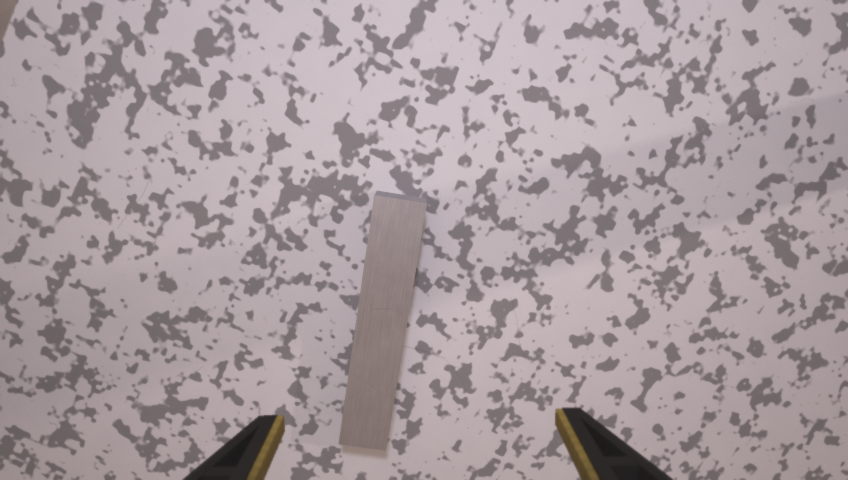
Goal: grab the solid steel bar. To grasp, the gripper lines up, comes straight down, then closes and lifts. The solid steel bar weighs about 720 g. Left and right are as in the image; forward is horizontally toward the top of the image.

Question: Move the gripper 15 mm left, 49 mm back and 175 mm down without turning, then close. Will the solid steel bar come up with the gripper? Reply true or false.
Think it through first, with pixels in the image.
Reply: Open fingertips: (335, 335) and (446, 332)
Their height above the table: 9 mm
Way in: clear.
The fingers overlap it by 12 mm from their tips.
Width at the pads: 29 mm
Once gripped, the pads press on it about 5° from head-on.
Weight: about 720 g
Center of mass: (381, 323), 8 mm horizontally from the middle of where it's gripped
The pads can hold that.
Answer: true

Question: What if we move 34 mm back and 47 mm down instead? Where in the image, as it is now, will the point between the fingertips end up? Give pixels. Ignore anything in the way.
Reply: (419, 435)

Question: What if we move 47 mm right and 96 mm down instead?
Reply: (527, 295)

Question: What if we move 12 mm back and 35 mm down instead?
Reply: (419, 391)

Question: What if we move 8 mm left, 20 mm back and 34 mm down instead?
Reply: (395, 417)
